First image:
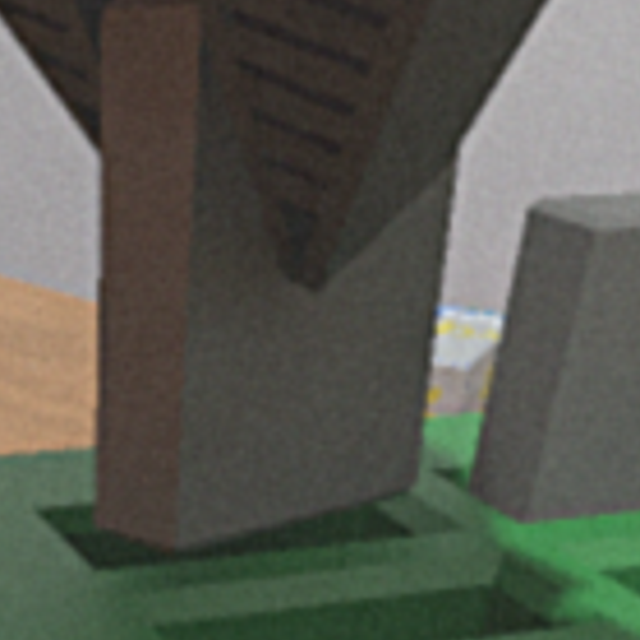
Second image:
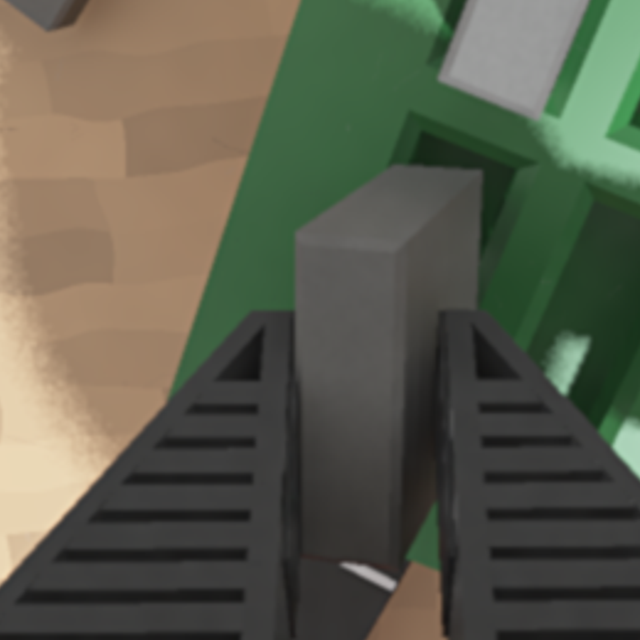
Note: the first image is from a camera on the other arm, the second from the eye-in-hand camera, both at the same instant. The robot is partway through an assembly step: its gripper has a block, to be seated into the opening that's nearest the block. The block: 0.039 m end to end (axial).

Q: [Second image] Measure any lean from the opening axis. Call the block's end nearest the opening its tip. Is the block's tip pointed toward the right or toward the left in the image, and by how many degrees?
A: Toward the right, 6°

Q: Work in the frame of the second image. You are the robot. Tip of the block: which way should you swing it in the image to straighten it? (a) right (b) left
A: b

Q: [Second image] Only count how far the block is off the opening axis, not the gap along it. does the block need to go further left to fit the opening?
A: yes

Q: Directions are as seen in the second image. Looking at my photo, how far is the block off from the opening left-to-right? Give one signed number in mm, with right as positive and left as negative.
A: +3 mm

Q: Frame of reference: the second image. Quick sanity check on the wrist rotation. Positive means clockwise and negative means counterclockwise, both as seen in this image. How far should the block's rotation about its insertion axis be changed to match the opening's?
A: 20°

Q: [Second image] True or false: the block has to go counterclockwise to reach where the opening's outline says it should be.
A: False.

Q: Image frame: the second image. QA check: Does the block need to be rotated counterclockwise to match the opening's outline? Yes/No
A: No

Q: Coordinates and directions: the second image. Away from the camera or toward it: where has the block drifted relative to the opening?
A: Away from it

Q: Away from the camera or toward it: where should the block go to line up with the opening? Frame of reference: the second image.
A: Toward it

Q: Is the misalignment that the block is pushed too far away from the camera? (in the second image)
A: Yes
